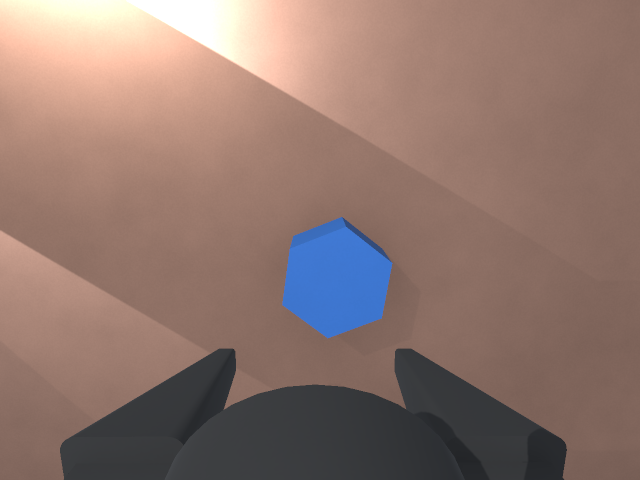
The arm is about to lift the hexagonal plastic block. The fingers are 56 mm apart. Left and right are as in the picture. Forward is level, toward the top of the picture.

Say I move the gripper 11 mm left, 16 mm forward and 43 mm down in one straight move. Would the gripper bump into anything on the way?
Yes

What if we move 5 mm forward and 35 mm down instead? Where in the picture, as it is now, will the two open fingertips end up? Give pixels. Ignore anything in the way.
(251, 309) and (379, 309)

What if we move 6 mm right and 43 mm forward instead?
(248, 240) and (418, 240)

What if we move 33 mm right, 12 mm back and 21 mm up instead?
(331, 430) and (512, 430)

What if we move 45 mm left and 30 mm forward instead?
(97, 278) and (264, 278)

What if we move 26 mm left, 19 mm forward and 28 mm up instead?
(118, 348) and (322, 348)

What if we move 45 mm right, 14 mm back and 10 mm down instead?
(360, 378) and (504, 378)

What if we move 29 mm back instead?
(239, 430) and (391, 430)
